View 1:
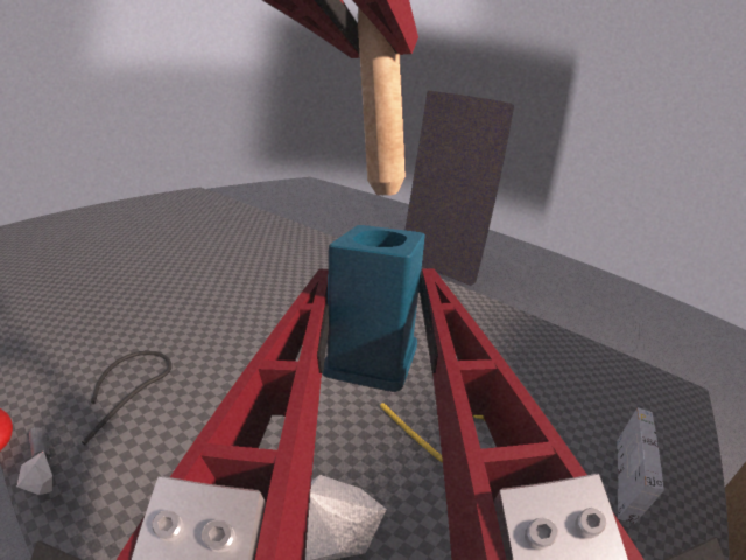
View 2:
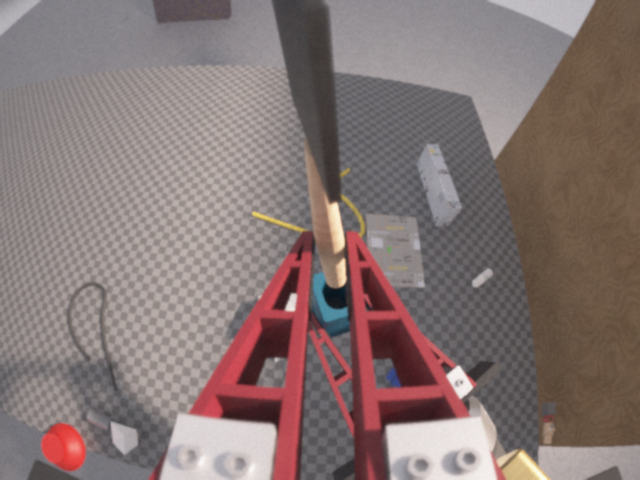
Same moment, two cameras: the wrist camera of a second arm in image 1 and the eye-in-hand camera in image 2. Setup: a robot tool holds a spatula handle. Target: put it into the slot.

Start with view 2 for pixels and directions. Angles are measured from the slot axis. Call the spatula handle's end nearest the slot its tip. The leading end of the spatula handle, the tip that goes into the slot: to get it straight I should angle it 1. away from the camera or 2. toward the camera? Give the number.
2
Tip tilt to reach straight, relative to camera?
6° toward the camera.
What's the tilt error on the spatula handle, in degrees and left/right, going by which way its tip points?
4° right
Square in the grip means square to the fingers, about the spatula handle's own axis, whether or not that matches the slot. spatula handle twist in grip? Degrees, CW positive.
-17°
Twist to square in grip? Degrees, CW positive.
+17°
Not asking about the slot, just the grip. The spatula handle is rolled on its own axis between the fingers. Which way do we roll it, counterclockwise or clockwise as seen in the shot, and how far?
Clockwise, 17°
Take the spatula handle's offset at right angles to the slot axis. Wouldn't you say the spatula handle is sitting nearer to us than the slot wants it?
No
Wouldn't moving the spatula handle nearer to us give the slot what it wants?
Yes
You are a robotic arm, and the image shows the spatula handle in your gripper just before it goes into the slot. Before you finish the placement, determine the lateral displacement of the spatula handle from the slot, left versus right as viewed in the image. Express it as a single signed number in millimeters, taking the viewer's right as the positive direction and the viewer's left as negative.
-2 mm
